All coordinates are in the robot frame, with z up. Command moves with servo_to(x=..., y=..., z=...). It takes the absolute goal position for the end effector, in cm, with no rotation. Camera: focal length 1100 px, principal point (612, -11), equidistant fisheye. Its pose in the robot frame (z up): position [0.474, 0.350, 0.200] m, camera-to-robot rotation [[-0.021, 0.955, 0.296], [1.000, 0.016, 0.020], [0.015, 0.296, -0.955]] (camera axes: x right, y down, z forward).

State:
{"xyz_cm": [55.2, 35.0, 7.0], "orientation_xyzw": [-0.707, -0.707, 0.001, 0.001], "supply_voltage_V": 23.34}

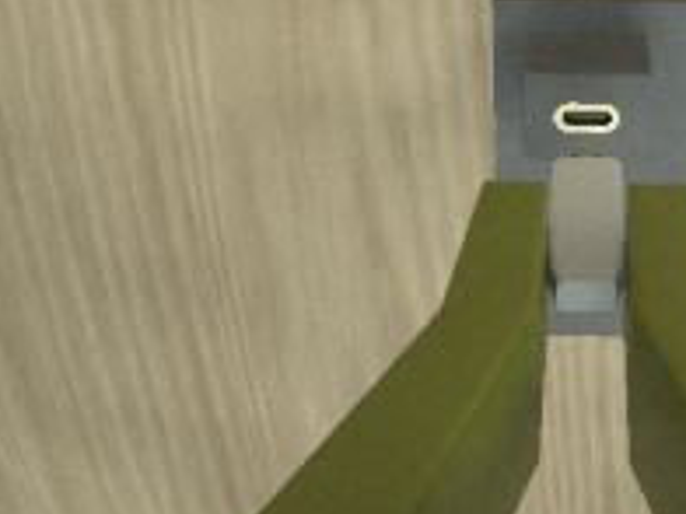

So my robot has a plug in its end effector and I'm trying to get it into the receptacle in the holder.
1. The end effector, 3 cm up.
servo_to(x=55.2, y=35.0, z=10.0)
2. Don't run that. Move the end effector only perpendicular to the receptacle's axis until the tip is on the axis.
servo_to(x=55.2, y=35.0, z=7.0)
